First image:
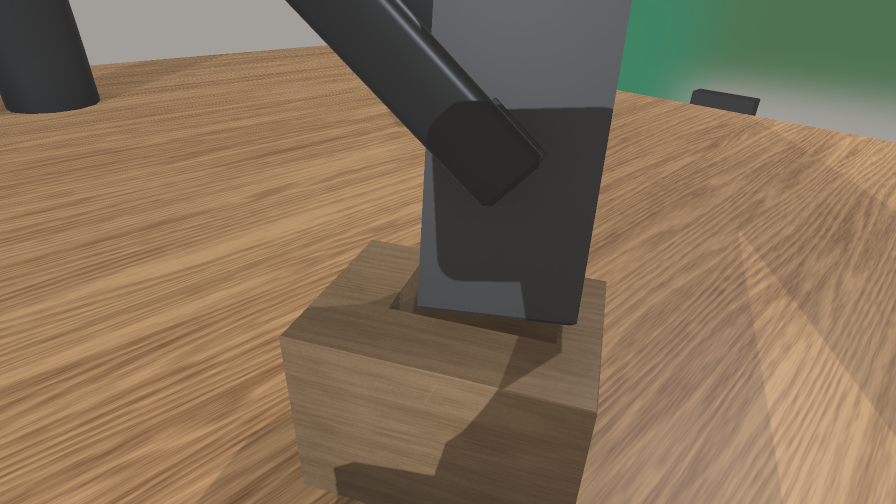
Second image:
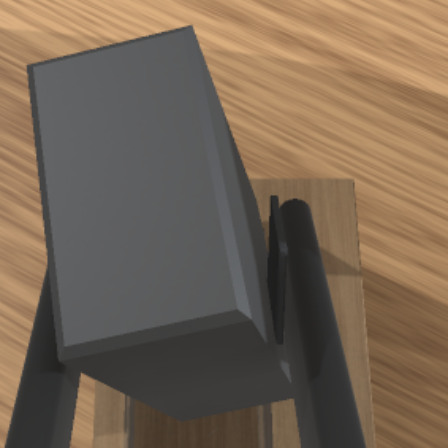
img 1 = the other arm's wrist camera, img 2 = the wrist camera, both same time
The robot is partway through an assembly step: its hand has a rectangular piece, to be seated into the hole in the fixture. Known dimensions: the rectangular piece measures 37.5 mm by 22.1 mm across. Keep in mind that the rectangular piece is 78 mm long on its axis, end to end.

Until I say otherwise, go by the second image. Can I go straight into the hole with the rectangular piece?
No. Tilt the rectangular piece's upper end 10.1° right, pivoting on its tip. Turn it 10.0° clockwise, as seen from its upper end. Shift the rectangular piece 4.5 mm left and 4.9 mm down in the image. Then slide it straight in.
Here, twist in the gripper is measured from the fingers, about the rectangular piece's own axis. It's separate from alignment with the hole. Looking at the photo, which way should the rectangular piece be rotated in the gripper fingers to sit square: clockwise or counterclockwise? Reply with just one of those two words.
clockwise
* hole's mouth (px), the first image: (481, 295)
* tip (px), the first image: (496, 300)
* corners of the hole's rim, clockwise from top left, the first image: (423, 258), (567, 284), (556, 344), (388, 308)
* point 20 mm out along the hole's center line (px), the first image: (486, 229)
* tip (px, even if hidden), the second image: (221, 307)
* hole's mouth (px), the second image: (197, 336)
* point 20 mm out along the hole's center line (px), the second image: (199, 315)
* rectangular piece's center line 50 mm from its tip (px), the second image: (172, 240)
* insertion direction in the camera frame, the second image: [0.00, 0.44, 0.90]
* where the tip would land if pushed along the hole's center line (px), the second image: (220, 310)
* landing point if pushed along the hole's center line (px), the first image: (495, 308)
